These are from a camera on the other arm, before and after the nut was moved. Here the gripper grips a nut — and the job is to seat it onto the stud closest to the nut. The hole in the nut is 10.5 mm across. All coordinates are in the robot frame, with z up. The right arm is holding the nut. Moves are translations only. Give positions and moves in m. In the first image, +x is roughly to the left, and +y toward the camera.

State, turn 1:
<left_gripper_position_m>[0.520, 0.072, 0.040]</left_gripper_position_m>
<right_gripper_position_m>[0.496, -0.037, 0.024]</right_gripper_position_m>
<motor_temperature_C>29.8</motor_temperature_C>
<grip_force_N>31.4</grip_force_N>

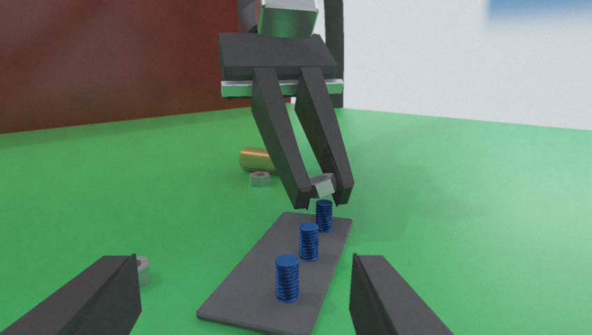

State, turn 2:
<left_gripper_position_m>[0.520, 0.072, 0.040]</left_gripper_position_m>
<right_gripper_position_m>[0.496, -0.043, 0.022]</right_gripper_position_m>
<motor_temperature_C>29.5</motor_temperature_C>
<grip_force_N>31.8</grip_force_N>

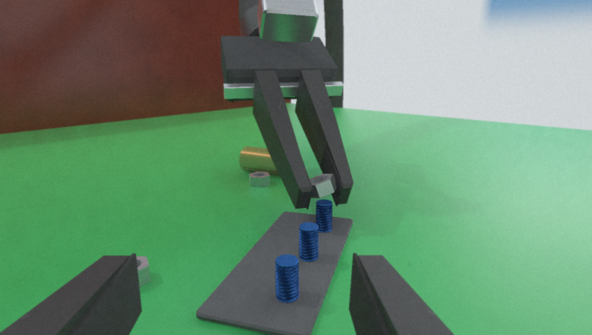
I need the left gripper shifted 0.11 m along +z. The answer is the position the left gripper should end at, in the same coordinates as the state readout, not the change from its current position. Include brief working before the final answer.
Now at [0.520, 0.072, 0.040]
Move by [0.000, 0.000, 0.110]
x: 0.520 + 0.000 = 0.520
y: 0.072 + 0.000 = 0.072
z: 0.040 + 0.110 = 0.150
So: [0.520, 0.072, 0.150]
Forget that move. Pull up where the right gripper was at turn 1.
[0.496, -0.037, 0.024]
